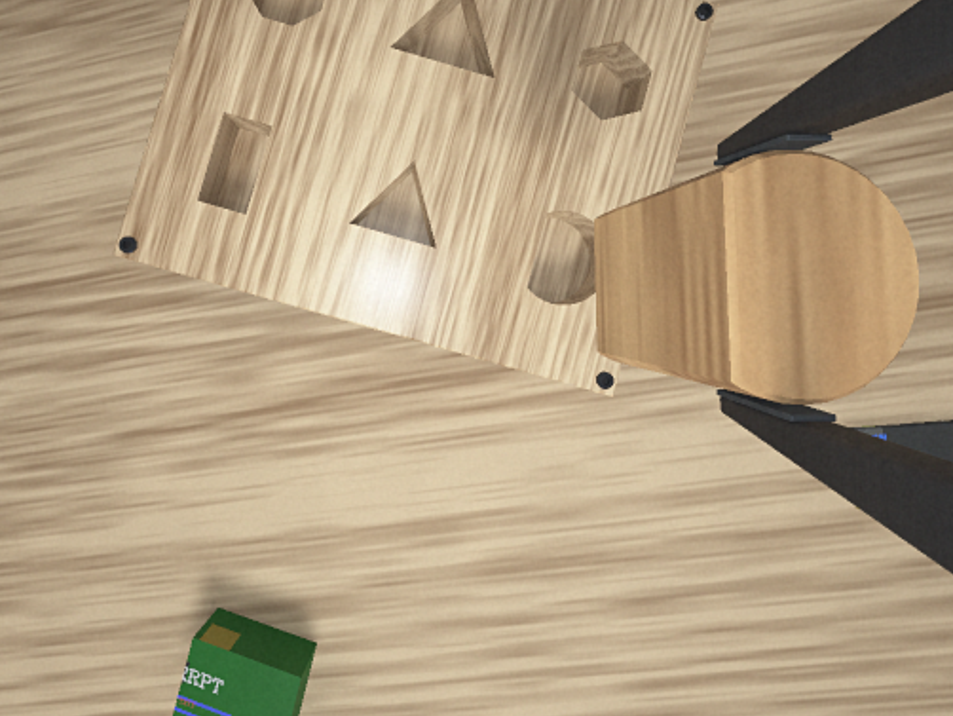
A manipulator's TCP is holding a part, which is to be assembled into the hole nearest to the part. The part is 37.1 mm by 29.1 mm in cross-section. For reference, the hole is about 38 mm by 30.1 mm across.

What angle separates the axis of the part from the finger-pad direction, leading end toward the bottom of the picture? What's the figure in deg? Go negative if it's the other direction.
3

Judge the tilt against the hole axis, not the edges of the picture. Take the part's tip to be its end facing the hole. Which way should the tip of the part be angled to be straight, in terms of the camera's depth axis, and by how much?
Away from the camera, 2°

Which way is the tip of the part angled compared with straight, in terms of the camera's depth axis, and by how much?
Toward the camera, 2°

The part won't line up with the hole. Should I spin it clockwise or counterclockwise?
Spin it 16° clockwise.

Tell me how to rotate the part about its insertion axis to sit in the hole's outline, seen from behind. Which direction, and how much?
Clockwise, 16 degrees

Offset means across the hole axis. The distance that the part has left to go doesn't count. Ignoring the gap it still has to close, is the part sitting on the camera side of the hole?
Yes

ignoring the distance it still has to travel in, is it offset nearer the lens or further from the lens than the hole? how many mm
nearer the lens, 12.8 mm

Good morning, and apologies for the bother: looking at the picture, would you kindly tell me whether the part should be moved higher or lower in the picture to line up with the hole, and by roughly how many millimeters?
Higher, by 9.9 mm

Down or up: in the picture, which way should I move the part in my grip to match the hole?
up

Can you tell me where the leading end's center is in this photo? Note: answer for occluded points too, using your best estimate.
[638, 285]

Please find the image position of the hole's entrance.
[563, 257]

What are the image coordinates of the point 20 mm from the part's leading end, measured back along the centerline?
[690, 282]

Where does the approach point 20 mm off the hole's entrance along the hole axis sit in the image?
[581, 254]

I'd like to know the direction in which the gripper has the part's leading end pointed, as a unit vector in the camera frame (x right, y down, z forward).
[-0.05, 0.06, 1.00]

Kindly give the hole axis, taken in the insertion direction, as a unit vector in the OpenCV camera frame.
[-0.03, 0.03, 1.00]

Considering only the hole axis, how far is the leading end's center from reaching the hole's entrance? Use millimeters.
87.4 mm

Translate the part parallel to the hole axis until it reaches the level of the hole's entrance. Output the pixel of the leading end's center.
[533, 284]

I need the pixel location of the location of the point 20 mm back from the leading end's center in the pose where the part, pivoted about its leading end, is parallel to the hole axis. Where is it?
[687, 285]
